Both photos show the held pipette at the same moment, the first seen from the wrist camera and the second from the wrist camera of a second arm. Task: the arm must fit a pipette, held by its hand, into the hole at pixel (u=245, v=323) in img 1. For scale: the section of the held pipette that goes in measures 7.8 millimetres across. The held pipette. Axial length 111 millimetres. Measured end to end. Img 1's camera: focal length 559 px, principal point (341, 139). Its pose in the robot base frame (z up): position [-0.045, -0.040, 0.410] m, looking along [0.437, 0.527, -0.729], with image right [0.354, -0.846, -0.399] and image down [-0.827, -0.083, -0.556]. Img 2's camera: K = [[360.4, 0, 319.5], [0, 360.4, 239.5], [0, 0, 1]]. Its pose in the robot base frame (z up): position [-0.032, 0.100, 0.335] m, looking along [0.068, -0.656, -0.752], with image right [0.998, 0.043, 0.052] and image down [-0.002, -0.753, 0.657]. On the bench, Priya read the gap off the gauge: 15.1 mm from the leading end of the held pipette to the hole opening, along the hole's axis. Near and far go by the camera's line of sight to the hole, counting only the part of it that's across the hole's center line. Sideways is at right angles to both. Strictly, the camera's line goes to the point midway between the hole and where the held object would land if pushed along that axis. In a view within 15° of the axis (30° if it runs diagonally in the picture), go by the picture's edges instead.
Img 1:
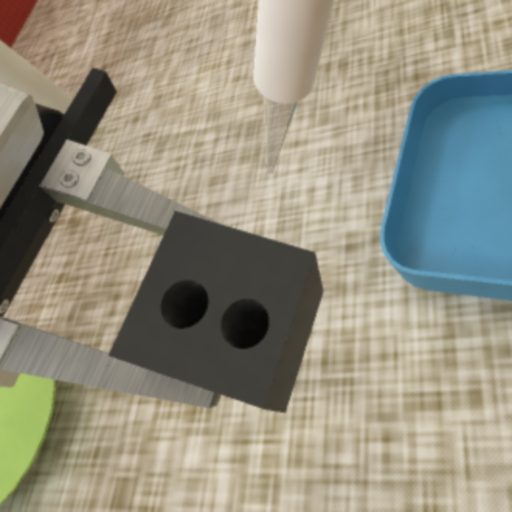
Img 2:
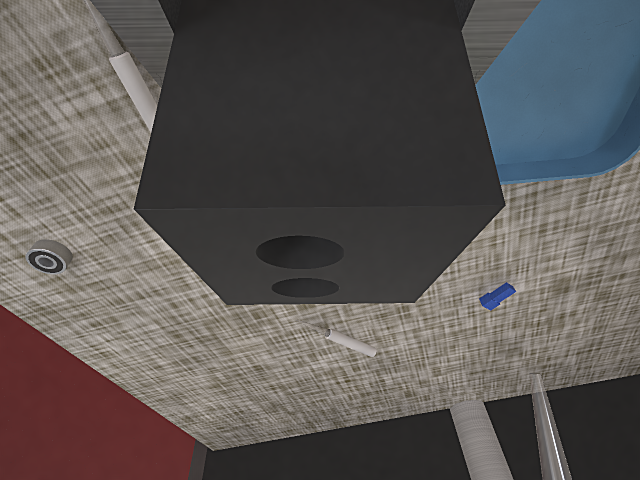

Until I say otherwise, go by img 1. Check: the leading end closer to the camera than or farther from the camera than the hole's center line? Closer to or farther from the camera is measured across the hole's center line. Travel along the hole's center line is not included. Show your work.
Img 1: leading end at (269, 171), hole at (245, 323)
Img 2: leading end at (534, 373), hole at (305, 288)
Let g be the gap along the axis, d the offset away from img 1's camera, and s the offset to the right in img 1
s ≈ 23.2 mm
In img 1 it looks 21.1 mm out along the axis: 0.23 g + 0.92 d - 0.32 s = 21.1
In img 2 it looks 12.8 mm out along the axis: 0.96 g - 0.22 d + 0.18 s = 12.8
Solving: g = 15.2 mm, d = 27.2 mm
Final answer: farther

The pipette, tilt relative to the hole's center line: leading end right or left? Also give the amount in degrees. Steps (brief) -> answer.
Leading end at (269, 171)
50 mm back along its center line: (287, 56)
If it were straight, that would be at (232, 57)
The difference has a component of 47.8 px right
At about 5.56 px/mm, that's 47.8 / 5.56 = 8.6 mm
Its rear end leans asin(8.6 / 50) = 10° that way, so its leading end points left
Final answer: 10° left
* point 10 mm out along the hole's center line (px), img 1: (237, 316)
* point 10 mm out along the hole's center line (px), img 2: (305, 345)
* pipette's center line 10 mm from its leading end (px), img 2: (550, 445)
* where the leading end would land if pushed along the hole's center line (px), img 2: (512, 279)
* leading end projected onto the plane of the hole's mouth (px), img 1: (276, 193)

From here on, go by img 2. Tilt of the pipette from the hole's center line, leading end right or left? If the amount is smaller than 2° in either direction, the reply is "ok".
ok

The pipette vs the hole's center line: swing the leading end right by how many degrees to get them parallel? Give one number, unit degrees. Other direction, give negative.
1
